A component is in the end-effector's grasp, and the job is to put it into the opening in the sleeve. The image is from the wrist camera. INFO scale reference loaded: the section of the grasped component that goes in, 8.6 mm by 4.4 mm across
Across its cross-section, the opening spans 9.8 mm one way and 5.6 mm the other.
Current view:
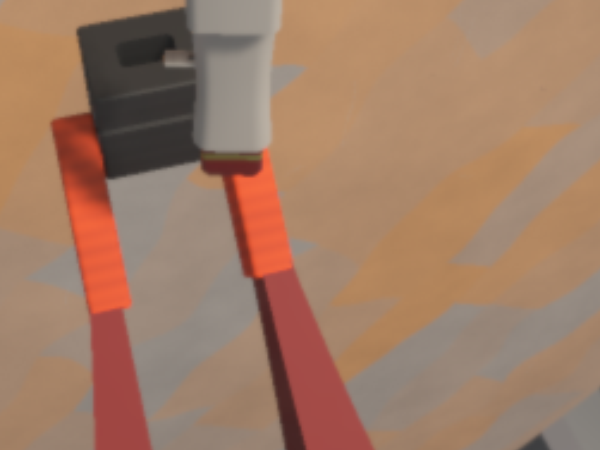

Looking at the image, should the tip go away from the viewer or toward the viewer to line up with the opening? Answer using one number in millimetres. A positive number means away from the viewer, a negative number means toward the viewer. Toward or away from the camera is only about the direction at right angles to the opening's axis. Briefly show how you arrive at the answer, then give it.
Tip at [231, 165], opening at [146, 50]
Gap along the axis ≈ 9.0 mm
Pushed straight in, it lands at [231, 199]
Its miss has a component of 152.7 px toward the viewer
Scale that way ≈ 5.12 px/mm
Offset = 152.7 / 5.12 = 29.8 mm
Answer: 29.8

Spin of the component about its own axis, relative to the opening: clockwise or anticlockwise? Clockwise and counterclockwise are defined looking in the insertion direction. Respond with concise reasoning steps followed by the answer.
Across its tip, its midline runs from [206, 164] to [257, 165]
Matched to the opening, that would run from [207, 170] to [256, 160]
So it's rolled about 16° clockwise
Answer: clockwise

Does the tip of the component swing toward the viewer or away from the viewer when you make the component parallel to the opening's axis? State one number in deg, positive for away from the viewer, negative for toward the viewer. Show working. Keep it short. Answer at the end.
Tip at [231, 165]
30 mm back along its center line: [233, 20]
If it were straight, that would be at [233, 20]
The difference has a component of 0.0 px away from the viewer
At about 6.33 px/mm, that's 0.0 / 6.33 = 0.0 mm
Its rear end leans asin(0.0 / 30) = 0° that way
Answer: 0

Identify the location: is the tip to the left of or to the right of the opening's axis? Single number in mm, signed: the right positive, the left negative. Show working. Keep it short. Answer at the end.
Tip at [231, 165], opening at [146, 50]
Gap along the axis ≈ 9.0 mm
Pushed straight in, it lands at [231, 199]
Its miss has a component of 77.5 px to the right
Scale that way ≈ 6.4 px/mm
Offset = 77.5 / 6.4 = 12.1 mm
Answer: 12.1
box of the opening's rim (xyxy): [114, 32, 179, 68]
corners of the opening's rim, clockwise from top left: [114, 43], [171, 32], [179, 57], [120, 68]
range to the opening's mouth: 17.0 cm
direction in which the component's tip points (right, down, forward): [-0.01, 0.60, 0.80]
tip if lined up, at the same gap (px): [143, 13]
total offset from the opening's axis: 32.2 mm
